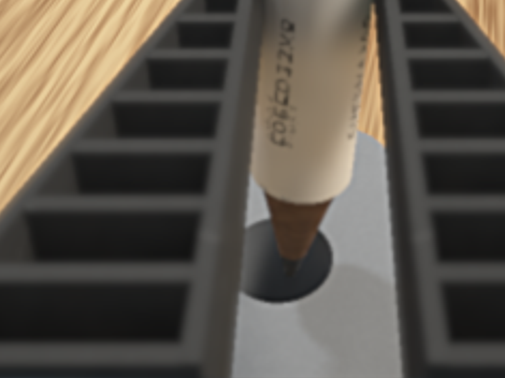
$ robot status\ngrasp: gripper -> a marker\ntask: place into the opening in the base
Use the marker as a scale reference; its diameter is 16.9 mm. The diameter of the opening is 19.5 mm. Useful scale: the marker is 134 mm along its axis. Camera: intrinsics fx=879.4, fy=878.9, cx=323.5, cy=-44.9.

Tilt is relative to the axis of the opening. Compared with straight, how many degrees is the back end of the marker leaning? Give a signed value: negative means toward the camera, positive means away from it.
+6°

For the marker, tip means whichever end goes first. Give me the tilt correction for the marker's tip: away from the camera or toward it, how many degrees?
Away from the camera, 6°

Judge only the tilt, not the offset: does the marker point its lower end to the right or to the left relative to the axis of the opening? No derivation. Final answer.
left

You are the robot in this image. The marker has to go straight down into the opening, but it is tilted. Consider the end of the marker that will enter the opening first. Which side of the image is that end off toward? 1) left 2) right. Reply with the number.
1

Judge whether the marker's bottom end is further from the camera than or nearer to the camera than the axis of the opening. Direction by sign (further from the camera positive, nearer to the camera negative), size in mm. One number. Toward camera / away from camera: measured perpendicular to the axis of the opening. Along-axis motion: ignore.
-3.9

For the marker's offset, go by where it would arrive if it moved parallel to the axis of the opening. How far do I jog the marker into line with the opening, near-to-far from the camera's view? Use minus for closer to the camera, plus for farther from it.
+3.9 mm
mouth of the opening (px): (279, 257)
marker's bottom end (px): (290, 274)
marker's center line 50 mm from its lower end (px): (314, 30)
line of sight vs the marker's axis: 45 deg
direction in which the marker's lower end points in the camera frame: [-0.09, 0.90, 0.42]
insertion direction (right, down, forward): [0.00, 0.86, 0.52]

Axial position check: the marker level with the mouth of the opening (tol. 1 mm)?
yes
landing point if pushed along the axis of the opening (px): (290, 275)
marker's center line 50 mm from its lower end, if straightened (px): (283, 48)
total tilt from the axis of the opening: 8 deg
